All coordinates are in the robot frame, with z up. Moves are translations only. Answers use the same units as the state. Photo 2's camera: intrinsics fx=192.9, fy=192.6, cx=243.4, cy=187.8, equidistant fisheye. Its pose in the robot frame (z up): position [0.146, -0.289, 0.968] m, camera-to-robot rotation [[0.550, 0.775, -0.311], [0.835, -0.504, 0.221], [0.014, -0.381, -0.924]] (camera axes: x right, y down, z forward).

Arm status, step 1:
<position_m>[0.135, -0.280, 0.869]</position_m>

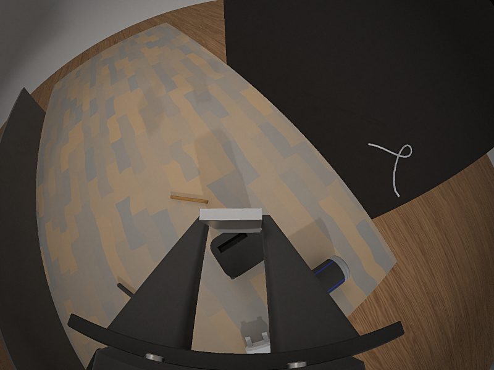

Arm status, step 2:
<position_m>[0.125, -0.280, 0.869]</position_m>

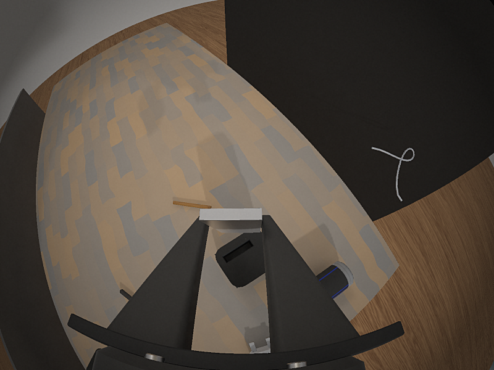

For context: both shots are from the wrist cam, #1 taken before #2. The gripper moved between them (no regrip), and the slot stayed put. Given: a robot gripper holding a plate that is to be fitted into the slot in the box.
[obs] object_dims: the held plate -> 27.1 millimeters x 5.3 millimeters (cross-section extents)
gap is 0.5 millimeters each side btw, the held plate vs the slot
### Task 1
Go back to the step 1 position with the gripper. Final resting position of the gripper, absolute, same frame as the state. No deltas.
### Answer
[0.135, -0.280, 0.869]
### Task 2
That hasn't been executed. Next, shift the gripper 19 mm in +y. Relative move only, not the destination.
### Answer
[0.000, 0.019, 0.000]
